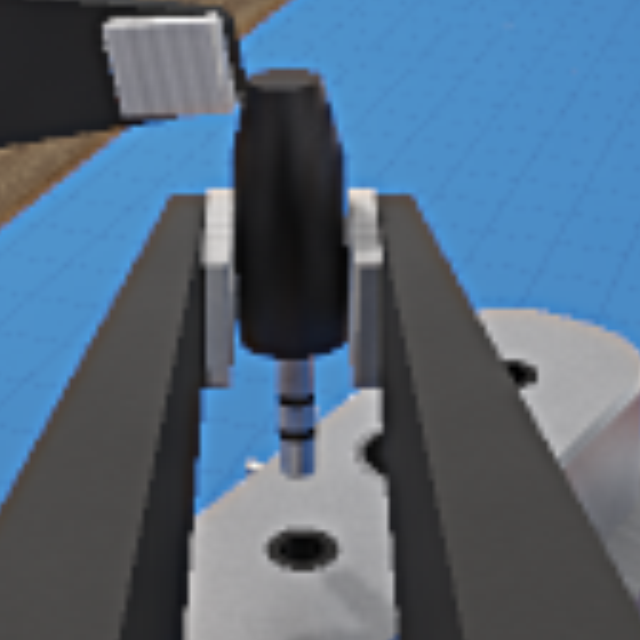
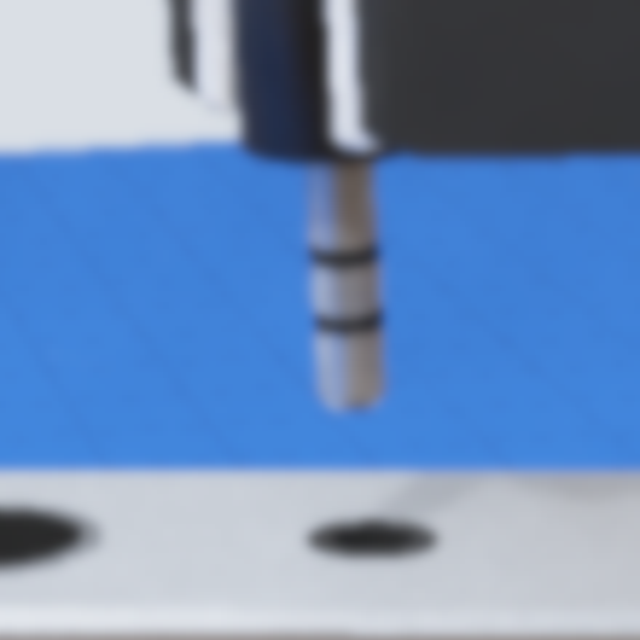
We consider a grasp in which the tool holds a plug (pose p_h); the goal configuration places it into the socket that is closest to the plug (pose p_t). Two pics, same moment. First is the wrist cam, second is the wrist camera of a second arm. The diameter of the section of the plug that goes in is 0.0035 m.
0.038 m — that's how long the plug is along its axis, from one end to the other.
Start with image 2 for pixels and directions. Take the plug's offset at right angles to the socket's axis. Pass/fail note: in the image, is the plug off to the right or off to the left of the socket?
Off to the left
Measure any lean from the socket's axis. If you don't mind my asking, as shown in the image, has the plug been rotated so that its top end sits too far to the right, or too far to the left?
Its top end sits 2° too far to the left.
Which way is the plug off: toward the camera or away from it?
Toward the camera, 1.0 mm.
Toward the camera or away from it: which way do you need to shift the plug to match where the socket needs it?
Away
